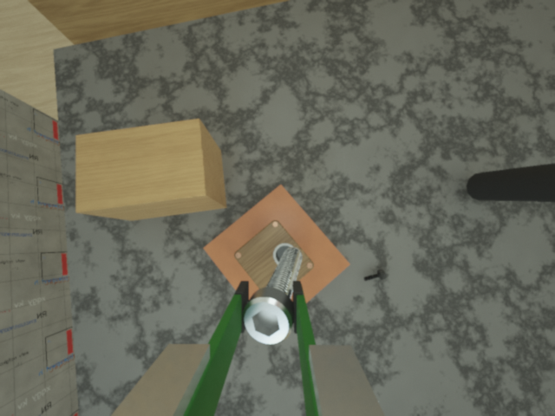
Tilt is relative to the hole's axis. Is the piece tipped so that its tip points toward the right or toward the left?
Its tip points toward the right.
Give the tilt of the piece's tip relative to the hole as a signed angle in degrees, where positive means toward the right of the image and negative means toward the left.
+11.1°
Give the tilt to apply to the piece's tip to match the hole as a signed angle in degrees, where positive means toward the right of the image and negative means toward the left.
-11.1°
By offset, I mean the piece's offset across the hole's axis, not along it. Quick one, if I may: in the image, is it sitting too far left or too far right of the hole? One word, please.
right
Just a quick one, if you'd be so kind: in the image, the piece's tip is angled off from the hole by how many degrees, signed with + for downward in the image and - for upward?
-17.8°
